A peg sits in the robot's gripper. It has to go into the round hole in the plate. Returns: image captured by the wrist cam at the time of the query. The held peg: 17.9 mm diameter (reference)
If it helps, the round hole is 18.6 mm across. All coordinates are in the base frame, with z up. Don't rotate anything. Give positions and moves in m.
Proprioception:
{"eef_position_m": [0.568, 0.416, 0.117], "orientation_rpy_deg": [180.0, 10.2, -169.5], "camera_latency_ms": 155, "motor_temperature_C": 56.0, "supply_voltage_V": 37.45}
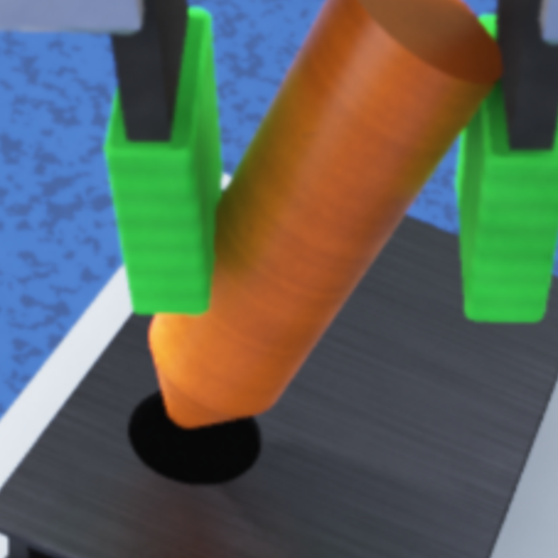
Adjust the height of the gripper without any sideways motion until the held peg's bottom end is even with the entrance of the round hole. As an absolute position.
[0.568, 0.416, 0.110]
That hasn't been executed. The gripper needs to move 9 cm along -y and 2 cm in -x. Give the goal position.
[0.548, 0.326, 0.117]
